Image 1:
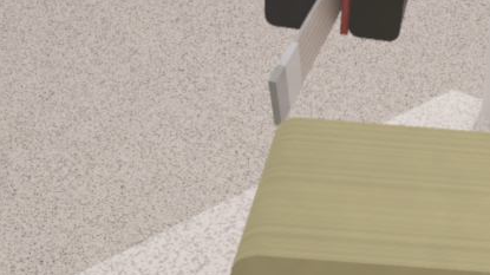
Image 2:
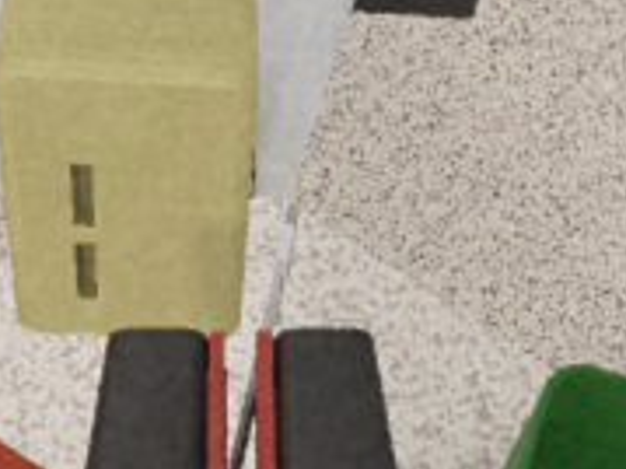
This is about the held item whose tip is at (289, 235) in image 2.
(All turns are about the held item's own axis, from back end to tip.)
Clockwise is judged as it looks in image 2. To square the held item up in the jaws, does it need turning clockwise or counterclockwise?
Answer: counterclockwise

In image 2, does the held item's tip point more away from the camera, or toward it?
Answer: away
